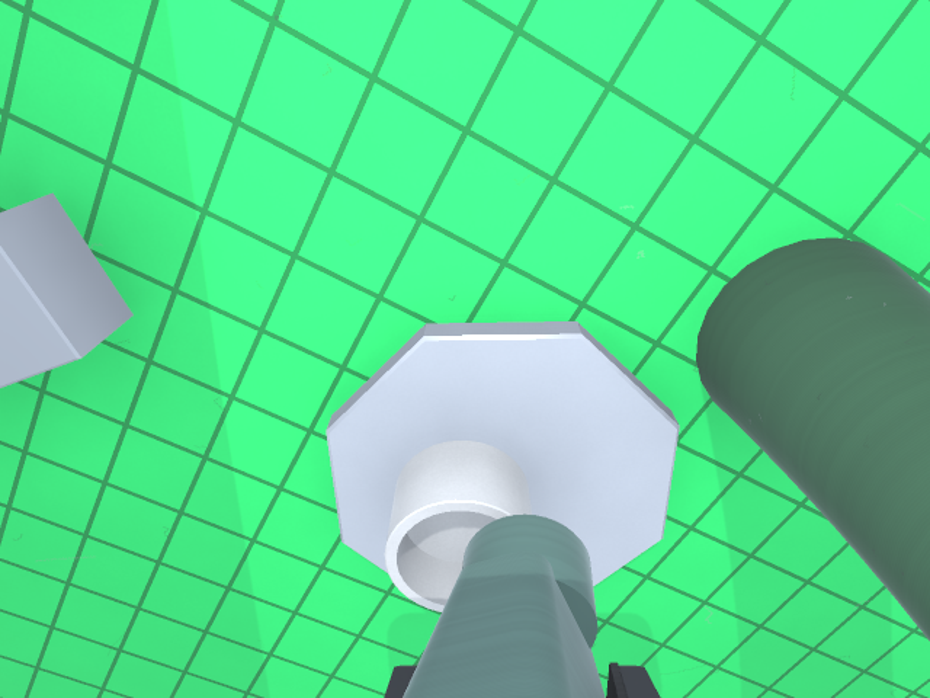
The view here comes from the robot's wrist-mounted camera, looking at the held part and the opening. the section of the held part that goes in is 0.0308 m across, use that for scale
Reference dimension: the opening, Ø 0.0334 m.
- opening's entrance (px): [460, 561]
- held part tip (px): [526, 560]
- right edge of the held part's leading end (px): [586, 562]
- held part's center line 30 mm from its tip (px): [525, 672]
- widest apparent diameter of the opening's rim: 128 px
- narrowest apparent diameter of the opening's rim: 96 px
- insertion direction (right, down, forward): [0.01, -0.43, 0.90]
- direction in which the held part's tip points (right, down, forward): [0.09, -0.43, 0.90]
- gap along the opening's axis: 7 mm
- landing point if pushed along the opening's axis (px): [524, 541]
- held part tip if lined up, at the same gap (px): [460, 581]
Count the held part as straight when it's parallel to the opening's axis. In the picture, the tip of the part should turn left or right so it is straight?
left
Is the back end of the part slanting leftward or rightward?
It slants leftward.
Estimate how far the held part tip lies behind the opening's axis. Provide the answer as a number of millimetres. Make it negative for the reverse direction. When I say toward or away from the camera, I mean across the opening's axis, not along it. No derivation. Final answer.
-6
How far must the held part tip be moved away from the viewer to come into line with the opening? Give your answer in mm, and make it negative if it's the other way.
6
